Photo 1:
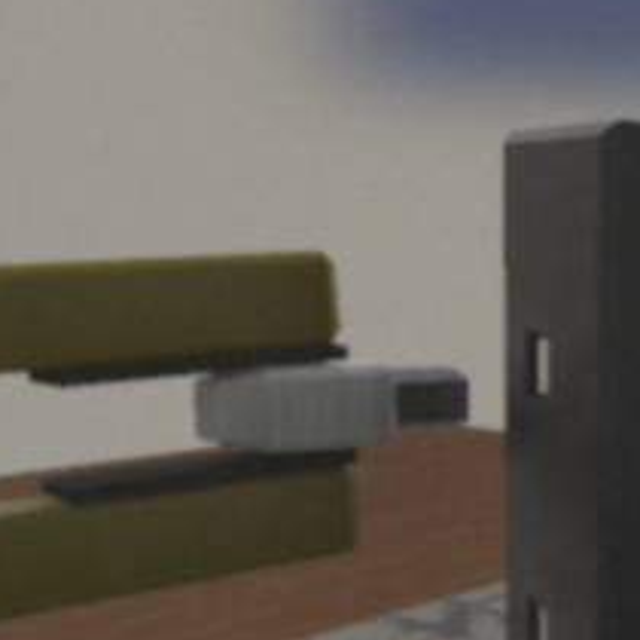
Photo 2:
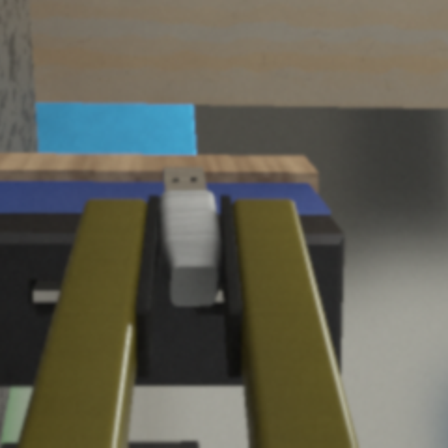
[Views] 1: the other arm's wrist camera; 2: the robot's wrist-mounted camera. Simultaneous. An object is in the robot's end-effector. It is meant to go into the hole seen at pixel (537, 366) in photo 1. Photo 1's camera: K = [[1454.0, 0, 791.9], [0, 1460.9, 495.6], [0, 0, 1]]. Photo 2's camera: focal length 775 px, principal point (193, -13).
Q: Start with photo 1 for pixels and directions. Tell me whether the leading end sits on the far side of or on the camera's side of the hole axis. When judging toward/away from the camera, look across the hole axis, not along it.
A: Far side
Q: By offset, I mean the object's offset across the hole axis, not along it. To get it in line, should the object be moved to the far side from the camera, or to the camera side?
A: To the camera side, 25.1 mm.
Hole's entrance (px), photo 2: (211, 297)
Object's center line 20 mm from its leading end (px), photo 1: (318, 405)
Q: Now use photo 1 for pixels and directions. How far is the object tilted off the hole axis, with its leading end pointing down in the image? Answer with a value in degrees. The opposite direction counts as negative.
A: -1
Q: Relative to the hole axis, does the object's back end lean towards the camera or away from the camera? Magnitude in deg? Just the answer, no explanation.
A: 14° towards
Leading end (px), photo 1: (455, 397)
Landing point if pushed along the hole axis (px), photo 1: (469, 397)
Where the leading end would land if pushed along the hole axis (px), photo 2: (182, 180)
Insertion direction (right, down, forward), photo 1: [0.85, -0.07, 0.52]
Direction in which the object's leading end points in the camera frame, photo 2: [-0.06, -0.25, 0.97]
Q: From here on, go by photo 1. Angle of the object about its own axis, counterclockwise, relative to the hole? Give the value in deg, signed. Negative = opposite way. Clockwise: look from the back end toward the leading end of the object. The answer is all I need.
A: +1
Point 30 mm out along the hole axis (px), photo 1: (282, 373)
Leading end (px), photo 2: (183, 182)
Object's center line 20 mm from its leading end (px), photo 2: (188, 237)
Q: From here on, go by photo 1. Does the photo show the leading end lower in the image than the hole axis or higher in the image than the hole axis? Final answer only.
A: Lower
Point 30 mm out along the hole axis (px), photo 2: (225, 370)
